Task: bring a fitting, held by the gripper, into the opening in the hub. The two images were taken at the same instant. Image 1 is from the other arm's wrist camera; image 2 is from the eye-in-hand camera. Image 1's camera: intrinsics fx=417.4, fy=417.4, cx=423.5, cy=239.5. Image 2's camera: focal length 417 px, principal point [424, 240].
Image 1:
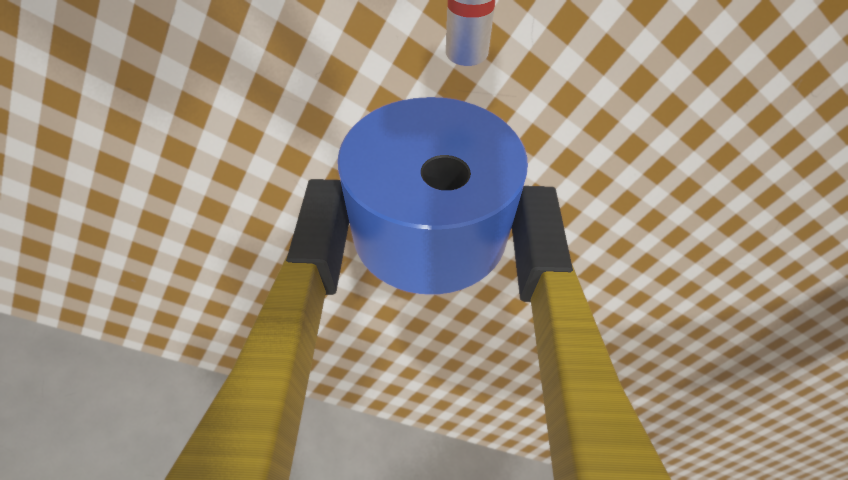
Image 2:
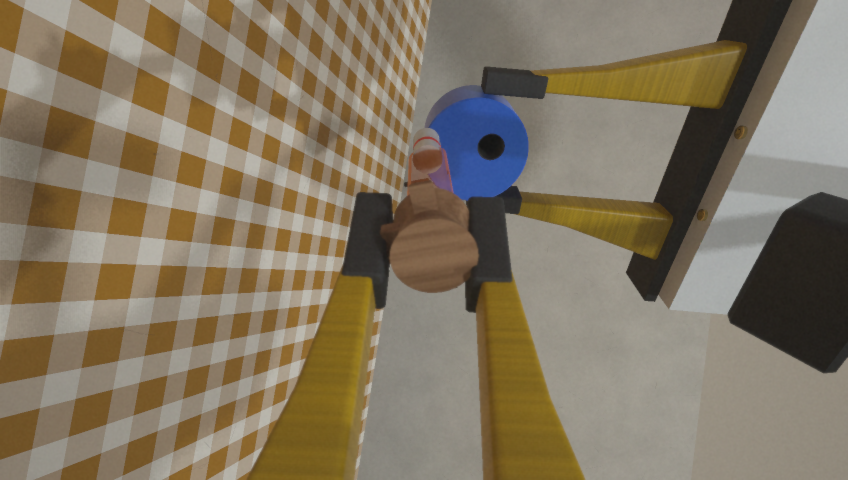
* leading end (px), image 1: [466, 53]
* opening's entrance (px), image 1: [445, 172]
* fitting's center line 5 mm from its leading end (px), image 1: [468, 32]
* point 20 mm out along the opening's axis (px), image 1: [451, 87]
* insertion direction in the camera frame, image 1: [-0.01, 0.59, 0.81]
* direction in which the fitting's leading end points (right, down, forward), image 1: [0.00, 0.55, 0.83]
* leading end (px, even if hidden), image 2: [426, 140]
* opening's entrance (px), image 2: [491, 147]
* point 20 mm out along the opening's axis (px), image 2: [497, 165]
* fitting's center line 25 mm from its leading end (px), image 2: [428, 166]
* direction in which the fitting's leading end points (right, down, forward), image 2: [-0.02, -0.51, 0.86]
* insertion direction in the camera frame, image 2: [0.03, -0.50, 0.87]
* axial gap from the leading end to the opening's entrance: 12 mm
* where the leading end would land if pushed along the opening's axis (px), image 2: [427, 131]
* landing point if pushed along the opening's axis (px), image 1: [462, 100]
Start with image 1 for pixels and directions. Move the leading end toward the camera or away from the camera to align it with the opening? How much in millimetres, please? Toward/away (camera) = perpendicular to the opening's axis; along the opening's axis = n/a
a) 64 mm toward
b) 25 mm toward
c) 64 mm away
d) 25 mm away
b
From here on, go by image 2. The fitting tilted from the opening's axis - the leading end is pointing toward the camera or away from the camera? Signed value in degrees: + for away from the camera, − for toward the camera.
-1
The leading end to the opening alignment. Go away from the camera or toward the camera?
away
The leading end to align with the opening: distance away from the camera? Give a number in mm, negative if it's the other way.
10
